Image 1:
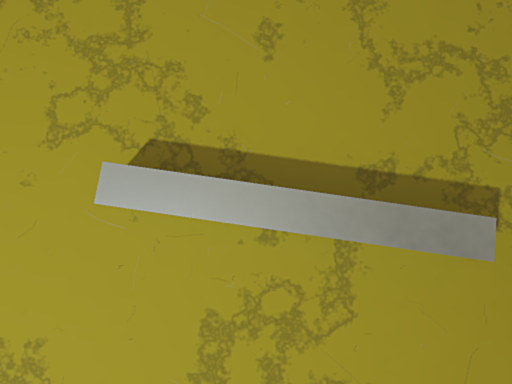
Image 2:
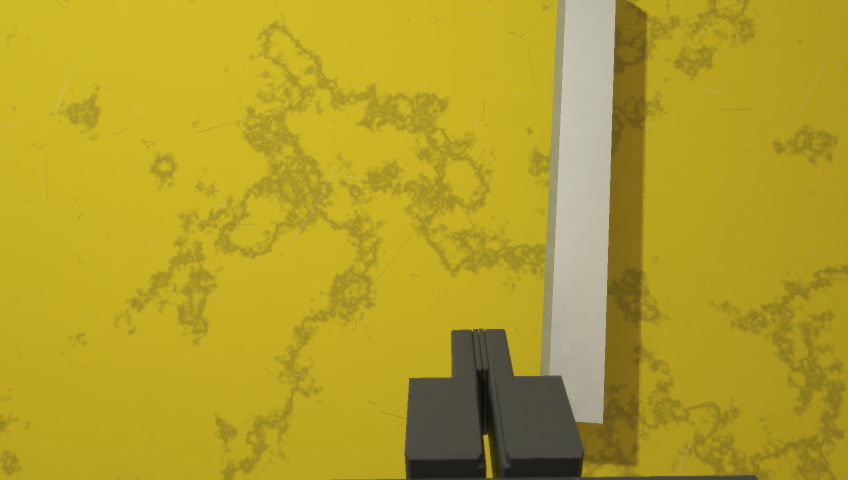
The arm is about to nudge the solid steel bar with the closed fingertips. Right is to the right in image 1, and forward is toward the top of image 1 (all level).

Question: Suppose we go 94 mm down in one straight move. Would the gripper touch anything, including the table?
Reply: No.
